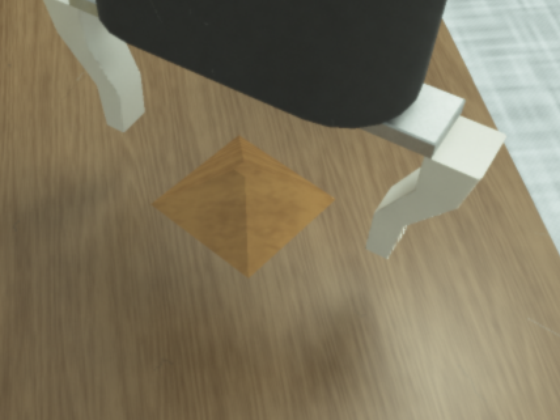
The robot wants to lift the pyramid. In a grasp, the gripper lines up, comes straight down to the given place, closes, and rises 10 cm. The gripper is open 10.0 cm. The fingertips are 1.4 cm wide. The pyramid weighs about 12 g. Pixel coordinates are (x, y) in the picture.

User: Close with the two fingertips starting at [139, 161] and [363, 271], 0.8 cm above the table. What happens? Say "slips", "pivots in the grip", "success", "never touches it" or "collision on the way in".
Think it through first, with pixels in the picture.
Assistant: Way in: clear.
The fingers overlap it by 1.2 cm from their tips.
They meet a corner or a slope.
That's too steep for friction to hold.
Answer: slips
